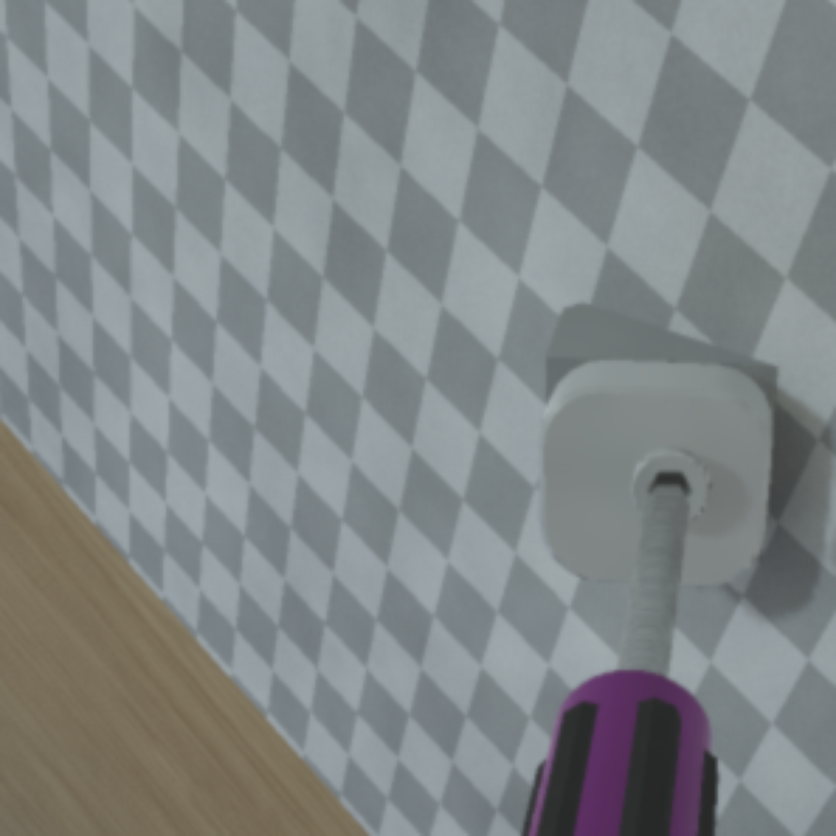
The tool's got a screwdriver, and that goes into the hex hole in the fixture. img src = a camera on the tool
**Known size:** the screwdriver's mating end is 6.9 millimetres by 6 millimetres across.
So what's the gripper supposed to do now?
It's lined up and straight, so slide it straight in.
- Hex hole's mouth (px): [669, 490]
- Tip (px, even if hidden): [668, 502]
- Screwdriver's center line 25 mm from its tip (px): [656, 577]
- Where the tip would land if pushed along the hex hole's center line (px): [669, 491]
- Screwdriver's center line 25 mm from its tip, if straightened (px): [656, 576]
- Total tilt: 0.1 degrees
